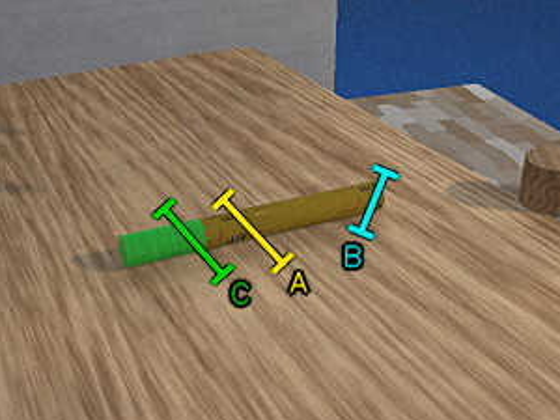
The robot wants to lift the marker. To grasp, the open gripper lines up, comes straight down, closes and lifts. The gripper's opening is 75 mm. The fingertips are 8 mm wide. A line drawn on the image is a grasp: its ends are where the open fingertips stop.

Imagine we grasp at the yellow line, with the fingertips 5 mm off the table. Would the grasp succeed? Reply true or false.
true
